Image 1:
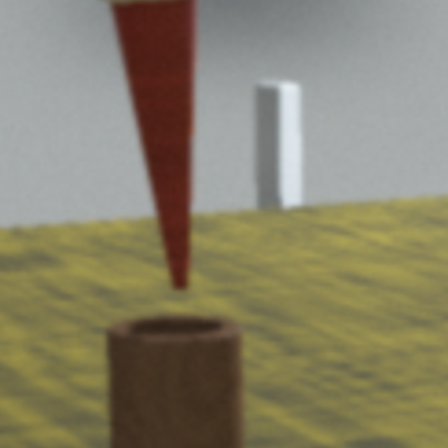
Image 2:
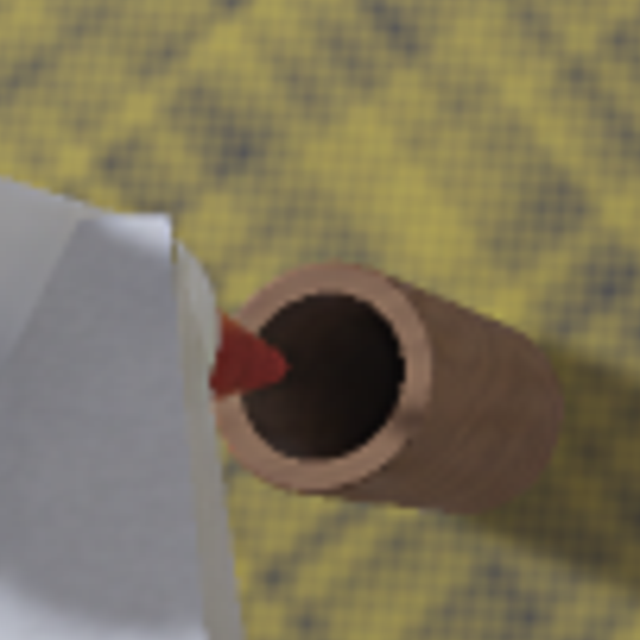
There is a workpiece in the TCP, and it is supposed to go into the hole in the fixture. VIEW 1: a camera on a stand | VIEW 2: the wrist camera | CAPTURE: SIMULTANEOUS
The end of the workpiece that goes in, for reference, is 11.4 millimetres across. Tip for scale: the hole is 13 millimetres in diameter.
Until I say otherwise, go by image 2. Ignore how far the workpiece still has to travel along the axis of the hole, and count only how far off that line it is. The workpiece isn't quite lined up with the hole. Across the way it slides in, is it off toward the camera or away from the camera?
away

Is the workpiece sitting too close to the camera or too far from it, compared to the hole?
Too far

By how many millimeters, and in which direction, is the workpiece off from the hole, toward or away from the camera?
2.3 mm away from the camera

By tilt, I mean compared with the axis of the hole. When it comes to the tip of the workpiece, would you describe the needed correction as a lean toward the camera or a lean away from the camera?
Toward

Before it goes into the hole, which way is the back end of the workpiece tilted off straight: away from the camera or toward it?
The back end is tilted 5.0° toward the camera.

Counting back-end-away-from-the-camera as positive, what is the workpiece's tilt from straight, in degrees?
-5.0 degrees

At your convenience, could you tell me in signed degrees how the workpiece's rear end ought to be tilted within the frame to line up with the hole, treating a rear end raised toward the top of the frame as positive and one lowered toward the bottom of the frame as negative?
+1.5°

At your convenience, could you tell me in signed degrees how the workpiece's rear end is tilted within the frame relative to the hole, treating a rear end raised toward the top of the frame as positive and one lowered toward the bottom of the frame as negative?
-1.5°

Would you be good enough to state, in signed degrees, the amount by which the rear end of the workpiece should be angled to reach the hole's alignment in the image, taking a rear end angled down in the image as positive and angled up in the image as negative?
-1.5°
